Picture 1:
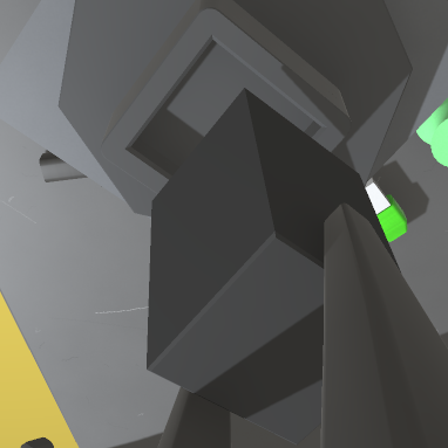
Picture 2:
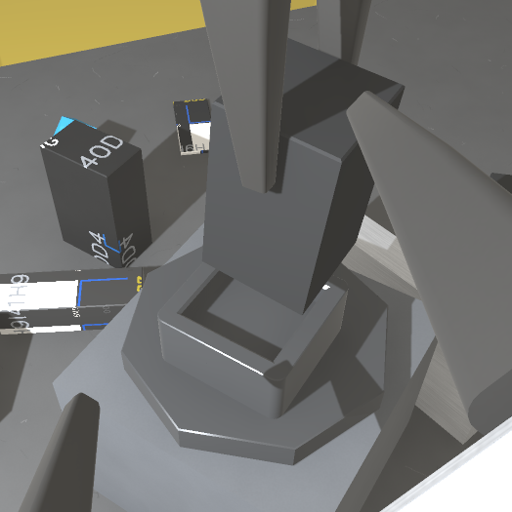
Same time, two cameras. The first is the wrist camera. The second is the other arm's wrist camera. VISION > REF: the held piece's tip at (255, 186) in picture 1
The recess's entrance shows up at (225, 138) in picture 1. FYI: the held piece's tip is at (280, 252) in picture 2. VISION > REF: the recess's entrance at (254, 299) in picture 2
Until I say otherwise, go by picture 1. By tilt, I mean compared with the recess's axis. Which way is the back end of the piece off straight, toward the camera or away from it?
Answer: Away from the camera, by 4°.

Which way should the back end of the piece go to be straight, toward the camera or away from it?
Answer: Toward the camera, by 4°.

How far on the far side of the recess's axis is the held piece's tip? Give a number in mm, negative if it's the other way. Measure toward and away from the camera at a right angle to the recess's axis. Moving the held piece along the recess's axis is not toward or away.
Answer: 3

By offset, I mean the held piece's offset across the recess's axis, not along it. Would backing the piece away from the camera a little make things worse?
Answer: Yes

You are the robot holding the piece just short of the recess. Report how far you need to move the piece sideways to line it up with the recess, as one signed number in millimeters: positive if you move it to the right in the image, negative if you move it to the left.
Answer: -8 mm

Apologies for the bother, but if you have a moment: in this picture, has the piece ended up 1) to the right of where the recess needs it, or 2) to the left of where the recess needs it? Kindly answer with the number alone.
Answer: 1

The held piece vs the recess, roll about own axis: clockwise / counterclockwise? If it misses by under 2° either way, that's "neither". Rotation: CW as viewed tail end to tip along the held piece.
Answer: neither

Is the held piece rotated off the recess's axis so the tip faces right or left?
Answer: Left

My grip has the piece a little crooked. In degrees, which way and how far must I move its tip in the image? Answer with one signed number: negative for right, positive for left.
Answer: -4°
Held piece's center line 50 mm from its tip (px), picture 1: (276, 293)
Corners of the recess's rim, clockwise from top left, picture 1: (212, 40), (321, 128), (237, 223), (130, 148)
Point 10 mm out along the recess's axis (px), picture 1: (225, 151)
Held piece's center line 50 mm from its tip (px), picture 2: (300, 146)
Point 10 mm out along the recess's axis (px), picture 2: (254, 283)
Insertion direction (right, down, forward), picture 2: [0.02, 0.66, 0.75]
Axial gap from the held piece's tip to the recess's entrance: 29 mm
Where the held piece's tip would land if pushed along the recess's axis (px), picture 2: (276, 303)
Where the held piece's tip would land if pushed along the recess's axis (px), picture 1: (253, 146)
